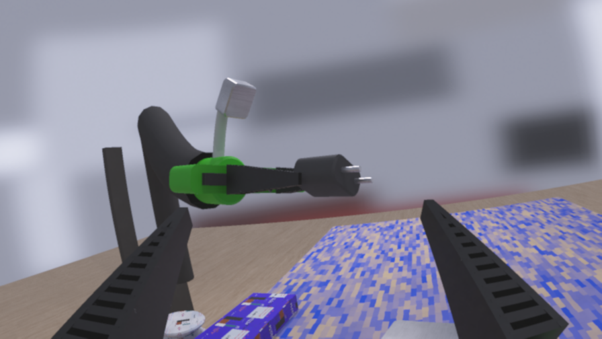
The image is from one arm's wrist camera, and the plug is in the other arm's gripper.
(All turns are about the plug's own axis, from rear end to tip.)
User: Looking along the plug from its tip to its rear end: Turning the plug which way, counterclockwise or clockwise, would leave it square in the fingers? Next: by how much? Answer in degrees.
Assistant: 25 degrees counterclockwise
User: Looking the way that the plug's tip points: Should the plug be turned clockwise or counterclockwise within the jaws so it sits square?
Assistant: Clockwise
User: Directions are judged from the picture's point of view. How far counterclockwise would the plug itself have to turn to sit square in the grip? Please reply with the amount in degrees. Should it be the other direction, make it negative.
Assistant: 25
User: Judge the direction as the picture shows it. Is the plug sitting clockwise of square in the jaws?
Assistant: Yes
